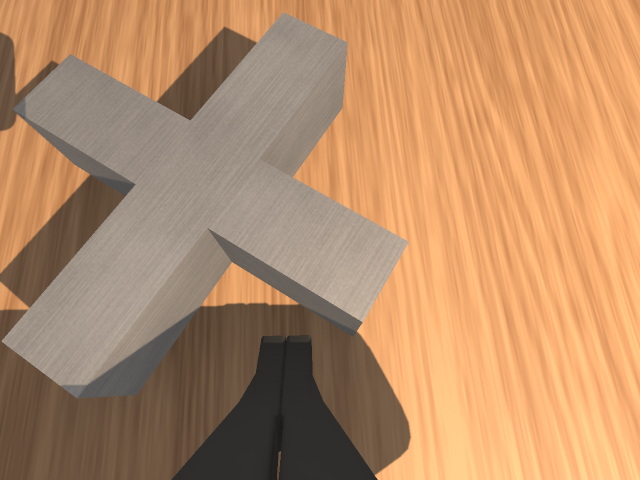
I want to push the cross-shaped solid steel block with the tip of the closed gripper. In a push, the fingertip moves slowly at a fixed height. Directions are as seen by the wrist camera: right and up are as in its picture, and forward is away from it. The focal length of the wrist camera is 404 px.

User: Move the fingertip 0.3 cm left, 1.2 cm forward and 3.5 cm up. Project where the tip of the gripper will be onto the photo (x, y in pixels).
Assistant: (282, 240)

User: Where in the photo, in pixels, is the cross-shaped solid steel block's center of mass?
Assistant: (212, 196)

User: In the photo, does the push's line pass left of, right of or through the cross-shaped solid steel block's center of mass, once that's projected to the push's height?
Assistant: Right of it

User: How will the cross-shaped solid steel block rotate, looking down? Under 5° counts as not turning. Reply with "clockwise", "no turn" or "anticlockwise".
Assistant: anticlockwise

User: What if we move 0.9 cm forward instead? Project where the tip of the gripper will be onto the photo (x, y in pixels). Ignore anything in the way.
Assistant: (289, 345)

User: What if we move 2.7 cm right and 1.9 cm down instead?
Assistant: (375, 415)
